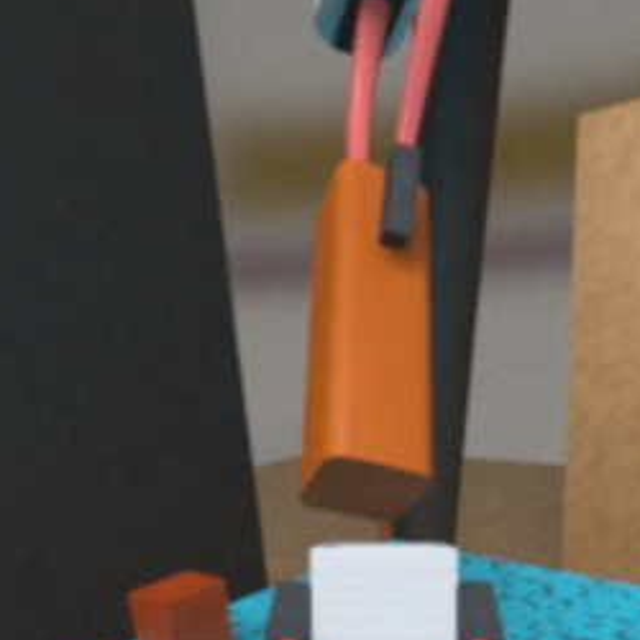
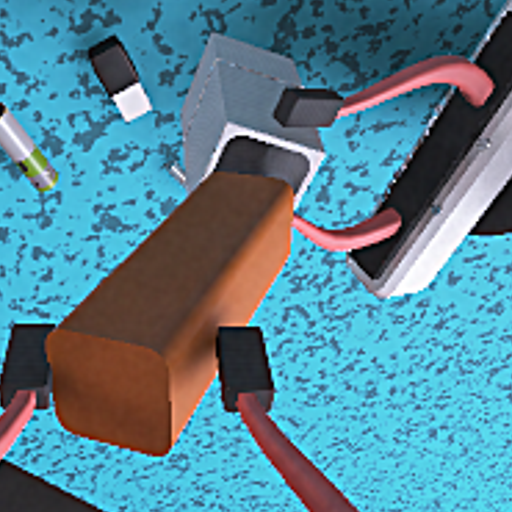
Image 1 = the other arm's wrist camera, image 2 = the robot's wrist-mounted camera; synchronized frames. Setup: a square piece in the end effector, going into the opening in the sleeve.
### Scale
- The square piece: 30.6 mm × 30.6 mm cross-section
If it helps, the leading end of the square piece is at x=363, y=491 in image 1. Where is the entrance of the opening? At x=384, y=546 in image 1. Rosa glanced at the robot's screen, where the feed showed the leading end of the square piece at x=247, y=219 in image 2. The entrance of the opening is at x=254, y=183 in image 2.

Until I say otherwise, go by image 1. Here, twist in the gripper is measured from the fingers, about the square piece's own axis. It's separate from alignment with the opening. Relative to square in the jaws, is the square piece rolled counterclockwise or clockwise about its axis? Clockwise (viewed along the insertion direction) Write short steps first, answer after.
Across its leading end, its midline runs from x=309, y=479 to x=414, y=502
Square in the fingers, that would run from x=308, y=481 to x=416, y=500
So it's rolled about 4° counterclockwise
=> Counterclockwise

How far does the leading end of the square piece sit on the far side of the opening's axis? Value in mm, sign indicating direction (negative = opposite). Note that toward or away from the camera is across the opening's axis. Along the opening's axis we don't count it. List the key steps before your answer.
Image 1: leading end at x=363, y=491, opening at x=384, y=546
Image 2: leading end at x=247, y=219, opening at x=254, y=183
Let g be the gap along the axis, d the offset away from image 1's camera, and s the offset to the right in image 1
s ≈ -5.4 mm
In image 1 it looks 14.8 mm out along the axis: 1.0 g + 0.03 d = 14.8
In image 2 it looks -4.8 mm across the axis (right is positive): -0.84 d + 0.55 s = -4.8
Solving: g = 14.7 mm, d = 2.2 mm
=> 2.2

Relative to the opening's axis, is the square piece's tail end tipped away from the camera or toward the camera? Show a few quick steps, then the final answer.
If it were straight, the square piece would be seen about 93° from end-on
It's seen about 118° from end-on
Its tail end leans 118 - 93 = 25° away from the camera, so its leading end points toward the camera
=> Away

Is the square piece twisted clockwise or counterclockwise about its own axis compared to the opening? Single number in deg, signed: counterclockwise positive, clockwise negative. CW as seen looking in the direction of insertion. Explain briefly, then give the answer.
Across its leading end, its midline runs from x=309, y=479 to x=414, y=502
Matched to the opening, that would run from x=307, y=490 to x=420, y=492
So it's rolled about 23° counterclockwise
=> 23

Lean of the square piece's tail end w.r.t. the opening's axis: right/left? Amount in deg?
Right, 1°

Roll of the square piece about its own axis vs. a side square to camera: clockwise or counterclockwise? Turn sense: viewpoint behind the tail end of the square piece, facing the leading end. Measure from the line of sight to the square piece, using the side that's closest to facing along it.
Counterclockwise
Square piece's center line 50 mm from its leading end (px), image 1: x=367, y=342
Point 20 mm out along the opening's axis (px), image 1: x=384, y=471
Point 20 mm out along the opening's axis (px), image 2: x=261, y=216
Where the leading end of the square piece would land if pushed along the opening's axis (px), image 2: x=242, y=194
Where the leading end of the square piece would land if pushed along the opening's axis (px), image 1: x=364, y=545

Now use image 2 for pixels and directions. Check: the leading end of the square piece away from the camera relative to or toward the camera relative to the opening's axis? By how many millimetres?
Away, 3.4 mm

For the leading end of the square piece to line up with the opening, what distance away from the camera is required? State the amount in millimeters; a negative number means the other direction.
-3.4
